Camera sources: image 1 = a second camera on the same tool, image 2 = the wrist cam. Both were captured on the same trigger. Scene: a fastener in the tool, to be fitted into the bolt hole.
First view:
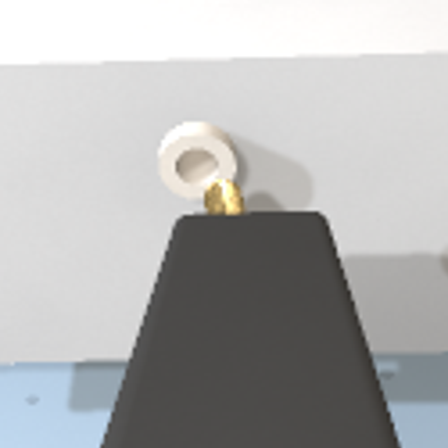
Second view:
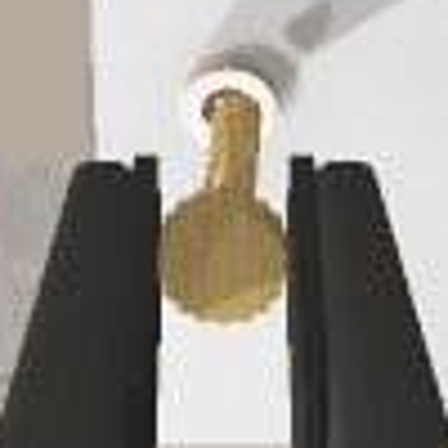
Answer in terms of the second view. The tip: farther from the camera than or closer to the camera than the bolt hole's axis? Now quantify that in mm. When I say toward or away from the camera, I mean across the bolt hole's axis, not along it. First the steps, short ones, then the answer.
The second view: tip at (238, 112), bolt hole at (228, 110)
The first view: tip at (223, 195), bolt hole at (197, 166)
Let g be the gap along the axis, d the offset away from the second view's camera, and s the offset to the right in the second view
s ≈ 1.0 mm
In the second view it looks 0.2 mm out along the axis: 0.56 g + 0.83 d = 0.2
In the first view it looks 3.5 mm across the axis (right is positive): -0.99 d + 0.11 s = 3.5
Solving: g = 5.4 mm, d = -3.4 mm
Final answer: Closer, 3.4 mm

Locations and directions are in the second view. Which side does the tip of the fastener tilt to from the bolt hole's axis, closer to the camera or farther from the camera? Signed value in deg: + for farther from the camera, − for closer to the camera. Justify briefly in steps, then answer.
Tip at (238, 112)
20 mm back along its center line: (227, 215)
If it were straight, that would be at (239, 233)
The difference has a component of 17.5 px closer to the camera
At about 8.72 px/mm, that's 17.5 / 8.72 = 2.0 mm
Its tail end leans asin(2.0 / 20) = 6° that way, so its tip points farther from the camera
Final answer: 6

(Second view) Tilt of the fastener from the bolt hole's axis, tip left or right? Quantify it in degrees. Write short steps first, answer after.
Tip at (238, 112)
20 mm back along its center line: (227, 215)
If it were straight, that would be at (239, 233)
The difference has a component of 12.2 px left
At about 10.76 px/mm, that's 12.2 / 10.76 = 1.1 mm
Its tail end leans asin(1.1 / 20) = 3° that way, so its tip points right
Final answer: Right, 3°

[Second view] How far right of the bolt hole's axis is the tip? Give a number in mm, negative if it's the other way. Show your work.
Tip at (238, 112), bolt hole at (228, 110)
Gap along the axis ≈ 5.4 mm
Pushed straight in, it lands at (237, 83)
Its miss has a component of 9.4 px right
Scale that way ≈ 9.51 px/mm
Offset = 9.4 / 9.51 = 1.0 mm
Final answer: 1.0
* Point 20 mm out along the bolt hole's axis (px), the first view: (191, 257)
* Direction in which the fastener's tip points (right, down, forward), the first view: [-0.10, -0.39, 0.91]
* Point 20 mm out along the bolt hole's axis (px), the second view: (228, 227)
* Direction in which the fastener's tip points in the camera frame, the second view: [0.06, -0.36, 0.93]
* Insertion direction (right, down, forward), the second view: [0.00, -0.45, 0.89]
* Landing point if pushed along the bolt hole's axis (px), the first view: (223, 172)

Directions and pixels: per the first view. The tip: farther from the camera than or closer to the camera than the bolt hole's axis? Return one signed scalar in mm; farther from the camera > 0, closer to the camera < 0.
0.7
